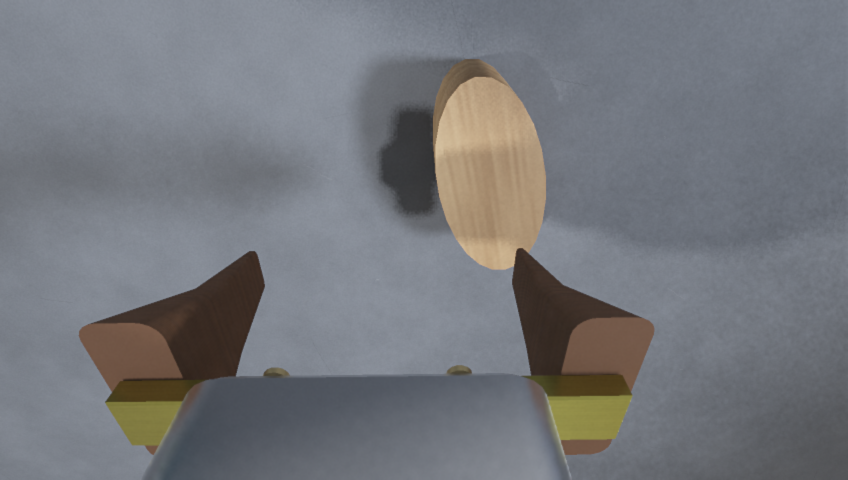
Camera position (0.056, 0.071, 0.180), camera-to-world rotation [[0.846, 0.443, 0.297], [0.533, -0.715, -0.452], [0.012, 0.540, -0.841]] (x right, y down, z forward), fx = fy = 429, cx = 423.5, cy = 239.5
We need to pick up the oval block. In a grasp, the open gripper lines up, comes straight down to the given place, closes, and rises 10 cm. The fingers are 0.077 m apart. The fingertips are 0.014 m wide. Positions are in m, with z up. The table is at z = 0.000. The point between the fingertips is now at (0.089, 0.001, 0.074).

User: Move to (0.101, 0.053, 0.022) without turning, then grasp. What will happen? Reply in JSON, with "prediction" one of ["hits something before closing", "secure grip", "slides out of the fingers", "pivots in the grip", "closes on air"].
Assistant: {"prediction": "slides out of the fingers"}

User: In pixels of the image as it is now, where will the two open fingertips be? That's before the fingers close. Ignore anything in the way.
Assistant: (390, 96) and (602, 94)

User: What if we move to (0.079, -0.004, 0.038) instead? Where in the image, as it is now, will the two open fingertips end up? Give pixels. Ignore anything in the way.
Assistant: (261, 207) and (467, 205)

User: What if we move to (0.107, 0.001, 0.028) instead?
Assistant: (338, 220) and (527, 218)

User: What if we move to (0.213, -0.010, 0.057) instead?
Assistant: (537, 381) and (712, 379)

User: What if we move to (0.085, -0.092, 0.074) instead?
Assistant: (168, 423) and (361, 421)

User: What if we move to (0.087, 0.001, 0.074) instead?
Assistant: (254, 264) and (508, 262)

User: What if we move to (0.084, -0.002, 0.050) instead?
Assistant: (264, 227) and (483, 225)

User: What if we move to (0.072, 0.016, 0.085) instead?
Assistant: (205, 223) and (506, 220)
